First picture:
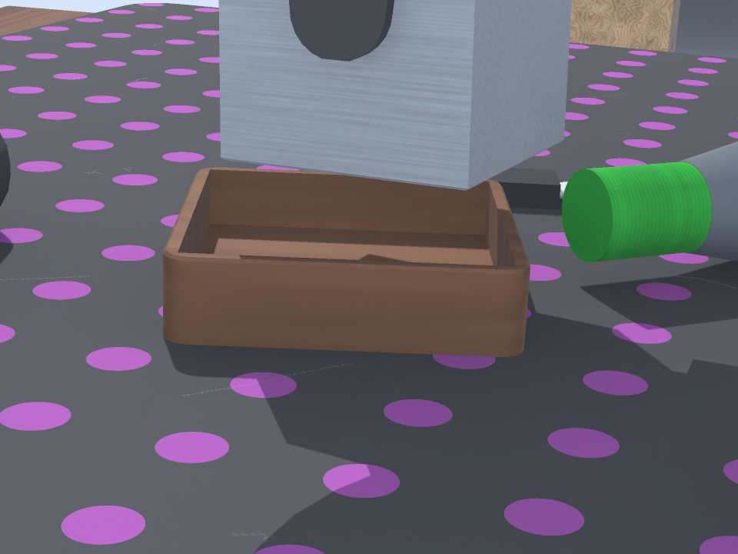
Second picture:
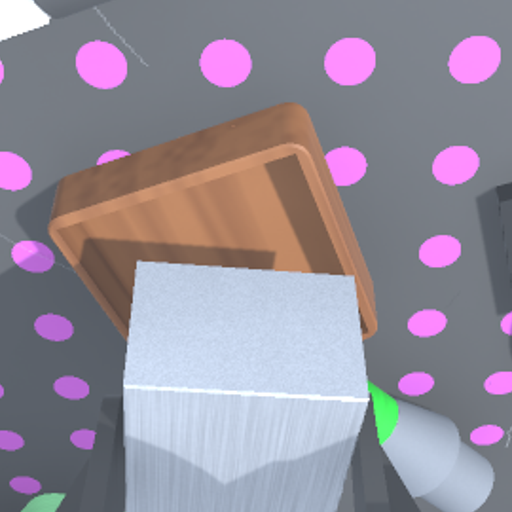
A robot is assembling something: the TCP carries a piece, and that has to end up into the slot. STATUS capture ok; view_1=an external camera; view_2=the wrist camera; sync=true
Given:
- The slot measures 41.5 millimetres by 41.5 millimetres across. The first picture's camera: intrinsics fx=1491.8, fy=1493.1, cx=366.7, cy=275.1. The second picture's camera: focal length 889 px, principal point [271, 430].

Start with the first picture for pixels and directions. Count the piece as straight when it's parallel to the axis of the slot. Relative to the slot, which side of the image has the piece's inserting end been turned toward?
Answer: Right
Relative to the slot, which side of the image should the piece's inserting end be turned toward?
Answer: Left
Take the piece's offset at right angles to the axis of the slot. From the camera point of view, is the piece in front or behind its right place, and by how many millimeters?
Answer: Behind, 0.6 mm
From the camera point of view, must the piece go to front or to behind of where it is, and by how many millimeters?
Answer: To front, 0.6 mm
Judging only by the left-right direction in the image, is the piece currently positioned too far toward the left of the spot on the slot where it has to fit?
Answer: No
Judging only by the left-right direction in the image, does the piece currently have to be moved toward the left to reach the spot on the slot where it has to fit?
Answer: Yes
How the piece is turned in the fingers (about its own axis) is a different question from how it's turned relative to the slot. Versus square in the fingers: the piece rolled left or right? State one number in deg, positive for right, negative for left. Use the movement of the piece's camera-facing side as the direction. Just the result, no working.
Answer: -7
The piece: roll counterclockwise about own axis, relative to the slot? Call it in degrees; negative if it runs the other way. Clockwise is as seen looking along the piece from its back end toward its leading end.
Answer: -27
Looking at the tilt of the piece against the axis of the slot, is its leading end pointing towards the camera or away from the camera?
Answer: towards
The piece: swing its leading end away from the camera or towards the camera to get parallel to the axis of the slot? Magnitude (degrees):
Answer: 2 degrees away
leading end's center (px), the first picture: [398, 150]
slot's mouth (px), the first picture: [348, 213]
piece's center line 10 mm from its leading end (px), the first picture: [400, 76]
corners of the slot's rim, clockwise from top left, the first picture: [210, 169], [488, 181], [516, 266], [177, 252]
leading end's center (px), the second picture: [238, 344]
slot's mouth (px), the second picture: [222, 284]
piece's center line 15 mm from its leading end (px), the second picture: [237, 409]
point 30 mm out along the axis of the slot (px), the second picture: [217, 419]
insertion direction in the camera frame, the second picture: [-0.01, -0.79, 0.61]
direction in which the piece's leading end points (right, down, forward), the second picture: [-0.02, -0.77, 0.64]
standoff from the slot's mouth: 8.8 mm
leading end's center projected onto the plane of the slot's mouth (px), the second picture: [238, 308]
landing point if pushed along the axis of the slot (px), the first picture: [395, 214]
